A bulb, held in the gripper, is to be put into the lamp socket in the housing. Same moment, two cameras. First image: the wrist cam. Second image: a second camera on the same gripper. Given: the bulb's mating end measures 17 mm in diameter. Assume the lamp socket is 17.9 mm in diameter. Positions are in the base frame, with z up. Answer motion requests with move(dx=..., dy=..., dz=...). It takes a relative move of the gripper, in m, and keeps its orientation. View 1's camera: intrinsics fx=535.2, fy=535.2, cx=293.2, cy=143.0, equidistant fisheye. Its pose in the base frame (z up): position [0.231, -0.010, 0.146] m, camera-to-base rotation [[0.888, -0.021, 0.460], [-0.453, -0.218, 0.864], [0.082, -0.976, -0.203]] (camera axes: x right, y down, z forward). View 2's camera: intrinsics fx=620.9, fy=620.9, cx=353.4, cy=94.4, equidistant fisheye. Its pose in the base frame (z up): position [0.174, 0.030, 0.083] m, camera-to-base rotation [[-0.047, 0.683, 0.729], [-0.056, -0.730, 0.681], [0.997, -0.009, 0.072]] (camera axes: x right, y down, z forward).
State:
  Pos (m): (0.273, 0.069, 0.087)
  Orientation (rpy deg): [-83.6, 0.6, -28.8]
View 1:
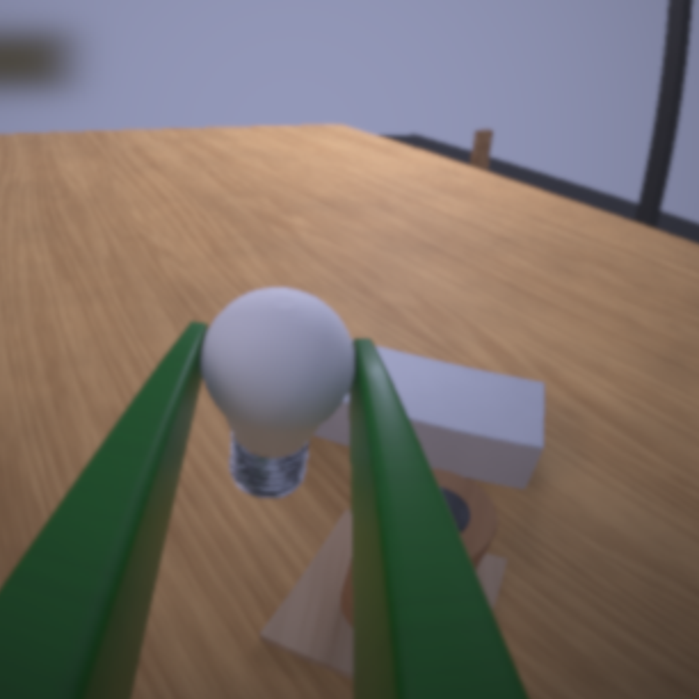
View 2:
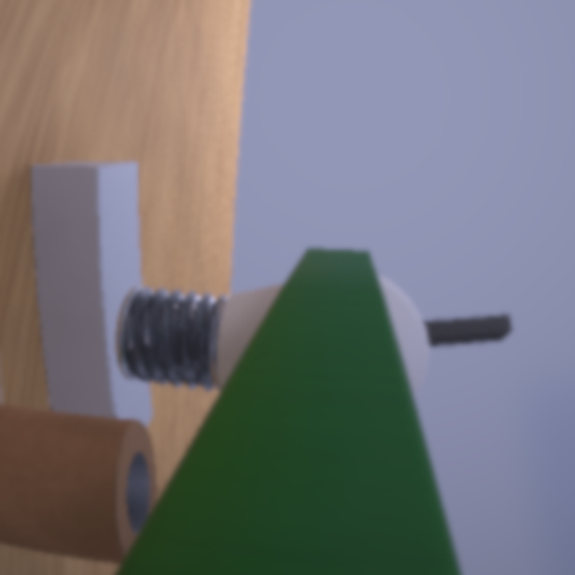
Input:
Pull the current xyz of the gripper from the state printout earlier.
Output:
(0.273, 0.069, 0.087)

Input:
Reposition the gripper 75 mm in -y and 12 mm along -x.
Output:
move(dx=-0.012, dy=-0.075, dz=0.000)
